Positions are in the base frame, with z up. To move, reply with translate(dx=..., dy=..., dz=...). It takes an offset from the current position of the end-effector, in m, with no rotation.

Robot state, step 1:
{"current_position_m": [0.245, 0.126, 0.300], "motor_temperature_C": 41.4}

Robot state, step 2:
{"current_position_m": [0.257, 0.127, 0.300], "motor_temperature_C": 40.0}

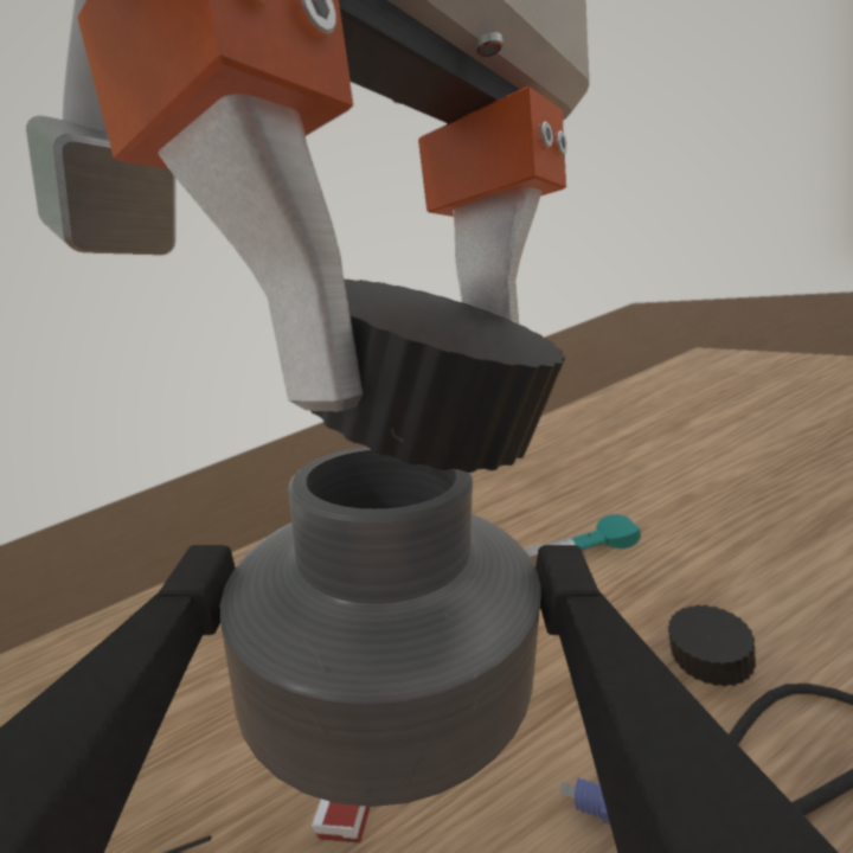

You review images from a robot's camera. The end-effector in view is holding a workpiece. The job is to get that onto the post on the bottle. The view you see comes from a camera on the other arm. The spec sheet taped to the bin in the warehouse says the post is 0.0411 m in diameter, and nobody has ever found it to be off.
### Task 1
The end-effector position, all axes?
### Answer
[0.257, 0.127, 0.300]
